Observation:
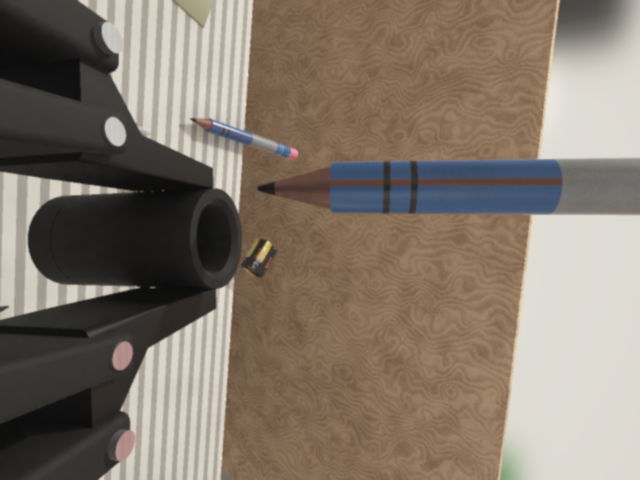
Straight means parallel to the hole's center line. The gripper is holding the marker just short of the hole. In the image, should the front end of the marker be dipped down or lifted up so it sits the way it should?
down
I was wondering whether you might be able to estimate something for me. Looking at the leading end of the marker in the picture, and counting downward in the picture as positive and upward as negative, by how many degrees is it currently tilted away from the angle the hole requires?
-2°
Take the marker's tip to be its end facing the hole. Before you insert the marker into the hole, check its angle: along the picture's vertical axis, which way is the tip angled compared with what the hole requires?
Up
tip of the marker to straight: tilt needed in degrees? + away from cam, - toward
+6°
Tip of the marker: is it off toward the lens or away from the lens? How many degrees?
Toward the lens, 6°
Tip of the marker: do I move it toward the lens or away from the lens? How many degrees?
Away from the lens, 6°
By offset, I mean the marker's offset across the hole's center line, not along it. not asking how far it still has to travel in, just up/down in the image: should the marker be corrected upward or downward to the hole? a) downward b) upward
a
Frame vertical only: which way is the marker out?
Toward the top
